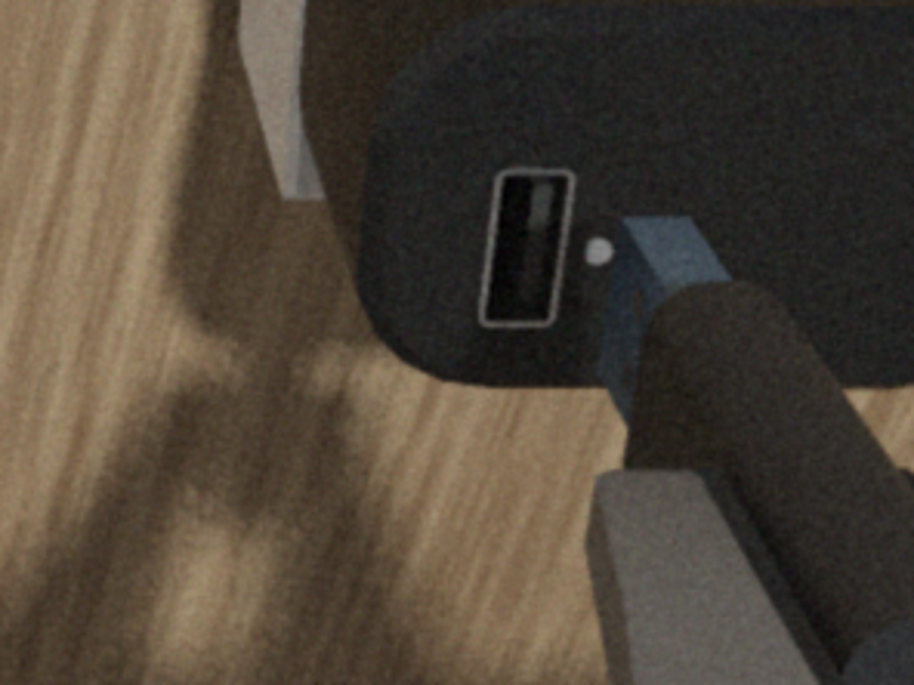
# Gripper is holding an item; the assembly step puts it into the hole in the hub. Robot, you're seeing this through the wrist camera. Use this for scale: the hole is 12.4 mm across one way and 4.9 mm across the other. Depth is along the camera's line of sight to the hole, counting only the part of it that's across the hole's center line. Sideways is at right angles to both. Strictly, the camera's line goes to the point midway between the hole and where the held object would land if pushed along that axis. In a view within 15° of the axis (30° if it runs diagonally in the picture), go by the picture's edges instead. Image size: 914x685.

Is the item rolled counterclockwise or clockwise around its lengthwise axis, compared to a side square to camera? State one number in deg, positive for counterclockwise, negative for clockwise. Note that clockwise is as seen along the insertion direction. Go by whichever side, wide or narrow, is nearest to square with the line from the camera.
-33.6
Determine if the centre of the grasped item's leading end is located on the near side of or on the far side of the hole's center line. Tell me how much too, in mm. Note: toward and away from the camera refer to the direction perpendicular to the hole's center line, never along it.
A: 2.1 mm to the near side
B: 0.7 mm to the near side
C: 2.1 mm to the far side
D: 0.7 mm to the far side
A
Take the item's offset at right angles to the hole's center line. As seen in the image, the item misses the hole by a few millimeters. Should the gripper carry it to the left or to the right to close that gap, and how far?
To the left, 5.4 mm
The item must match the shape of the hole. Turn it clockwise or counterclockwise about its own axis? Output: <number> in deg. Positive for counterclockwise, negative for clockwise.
0.0
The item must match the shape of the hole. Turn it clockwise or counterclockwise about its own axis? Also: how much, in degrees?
0.0°
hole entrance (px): [525, 249]
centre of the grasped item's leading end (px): [642, 296]
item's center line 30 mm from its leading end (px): [808, 575]
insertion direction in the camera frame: [0.01, -0.44, 0.90]
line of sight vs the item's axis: 34.0°
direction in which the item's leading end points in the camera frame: [0.01, -0.44, 0.90]
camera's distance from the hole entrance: 15.4 cm
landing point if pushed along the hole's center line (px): [581, 193]
